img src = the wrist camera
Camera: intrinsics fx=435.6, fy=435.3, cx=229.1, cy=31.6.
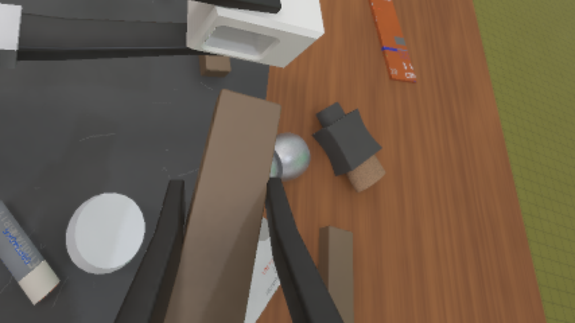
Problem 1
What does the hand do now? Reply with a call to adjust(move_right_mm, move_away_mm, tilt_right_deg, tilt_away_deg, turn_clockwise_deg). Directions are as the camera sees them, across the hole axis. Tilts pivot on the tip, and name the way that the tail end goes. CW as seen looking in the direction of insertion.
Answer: adjust(-2.2, 2.0, 14, -3, 14)
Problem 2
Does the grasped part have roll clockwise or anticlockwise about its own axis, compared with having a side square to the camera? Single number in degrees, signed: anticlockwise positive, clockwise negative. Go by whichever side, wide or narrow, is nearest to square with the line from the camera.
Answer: -8
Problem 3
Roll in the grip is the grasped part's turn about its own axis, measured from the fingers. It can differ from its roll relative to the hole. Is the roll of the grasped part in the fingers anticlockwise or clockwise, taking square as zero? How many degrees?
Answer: Clockwise, 10 degrees
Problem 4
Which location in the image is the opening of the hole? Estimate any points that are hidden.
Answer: [240, 43]
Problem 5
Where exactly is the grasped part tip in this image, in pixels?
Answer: [248, 101]
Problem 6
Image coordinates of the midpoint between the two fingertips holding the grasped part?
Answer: [225, 194]
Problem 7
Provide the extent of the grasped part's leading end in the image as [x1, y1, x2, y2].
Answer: [218, 88, 280, 113]
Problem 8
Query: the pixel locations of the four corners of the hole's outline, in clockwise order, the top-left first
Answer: [219, 26], [278, 40], [258, 59], [203, 47]
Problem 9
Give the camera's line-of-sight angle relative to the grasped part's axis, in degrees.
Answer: 70 degrees
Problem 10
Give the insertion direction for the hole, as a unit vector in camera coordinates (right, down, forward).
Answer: [-0.02, -0.84, 0.54]
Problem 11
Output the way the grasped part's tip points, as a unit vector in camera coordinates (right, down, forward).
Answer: [0.22, -0.85, 0.48]
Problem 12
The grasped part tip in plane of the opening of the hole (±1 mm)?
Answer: No
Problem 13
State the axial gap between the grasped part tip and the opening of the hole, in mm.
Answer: 29 mm
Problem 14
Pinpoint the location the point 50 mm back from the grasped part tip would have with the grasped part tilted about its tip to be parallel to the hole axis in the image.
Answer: [254, 234]
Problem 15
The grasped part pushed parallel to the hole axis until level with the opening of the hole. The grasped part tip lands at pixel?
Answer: [245, 41]
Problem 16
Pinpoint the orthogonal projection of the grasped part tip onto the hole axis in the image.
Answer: [242, 103]
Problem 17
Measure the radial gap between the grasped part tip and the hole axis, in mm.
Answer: 3 mm
